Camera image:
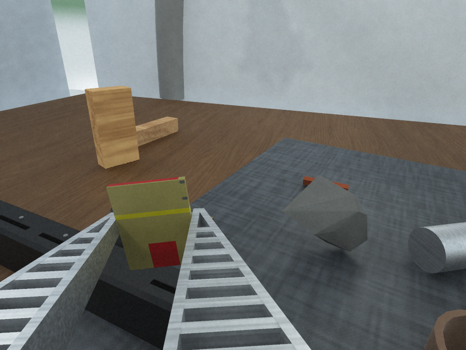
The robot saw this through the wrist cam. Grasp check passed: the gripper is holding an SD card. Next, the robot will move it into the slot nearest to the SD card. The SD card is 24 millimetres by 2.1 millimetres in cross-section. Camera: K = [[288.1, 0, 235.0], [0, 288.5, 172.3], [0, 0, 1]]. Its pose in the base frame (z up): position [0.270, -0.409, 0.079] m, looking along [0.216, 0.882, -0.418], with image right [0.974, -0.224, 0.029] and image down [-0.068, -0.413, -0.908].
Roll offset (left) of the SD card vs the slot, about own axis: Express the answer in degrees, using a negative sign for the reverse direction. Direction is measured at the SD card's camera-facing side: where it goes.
-27.4
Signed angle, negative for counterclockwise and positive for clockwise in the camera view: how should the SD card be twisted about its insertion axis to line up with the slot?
27.4°
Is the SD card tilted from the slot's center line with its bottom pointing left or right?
Right
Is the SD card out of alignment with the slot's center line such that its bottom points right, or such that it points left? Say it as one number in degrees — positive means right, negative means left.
6.2
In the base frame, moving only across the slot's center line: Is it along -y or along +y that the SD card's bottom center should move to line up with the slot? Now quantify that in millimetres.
1.2 mm +y
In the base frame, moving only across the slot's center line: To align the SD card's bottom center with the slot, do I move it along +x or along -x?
+x
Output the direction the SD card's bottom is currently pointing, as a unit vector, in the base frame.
[0.11, -0.08, -0.99]
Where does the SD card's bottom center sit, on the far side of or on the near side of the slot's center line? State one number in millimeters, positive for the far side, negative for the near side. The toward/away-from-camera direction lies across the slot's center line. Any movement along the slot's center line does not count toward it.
-1.1
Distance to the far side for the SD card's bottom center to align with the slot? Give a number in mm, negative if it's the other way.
1.1
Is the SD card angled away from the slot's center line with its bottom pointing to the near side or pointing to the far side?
Near side
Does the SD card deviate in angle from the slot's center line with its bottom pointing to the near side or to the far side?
Near side
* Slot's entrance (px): (177, 291)
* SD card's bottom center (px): (165, 264)
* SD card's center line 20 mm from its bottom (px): (153, 215)
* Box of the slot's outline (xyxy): [149, 278, 206, 305]
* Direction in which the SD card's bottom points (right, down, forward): [0.10, 0.92, 0.37]
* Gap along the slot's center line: 14.7 mm
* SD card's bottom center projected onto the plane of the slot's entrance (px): (168, 295)
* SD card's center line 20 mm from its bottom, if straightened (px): (160, 216)
